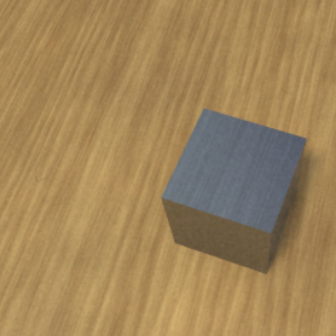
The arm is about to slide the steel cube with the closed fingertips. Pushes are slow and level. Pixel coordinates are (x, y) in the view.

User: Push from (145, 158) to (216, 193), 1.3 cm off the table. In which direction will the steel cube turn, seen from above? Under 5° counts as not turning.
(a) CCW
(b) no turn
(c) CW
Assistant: b
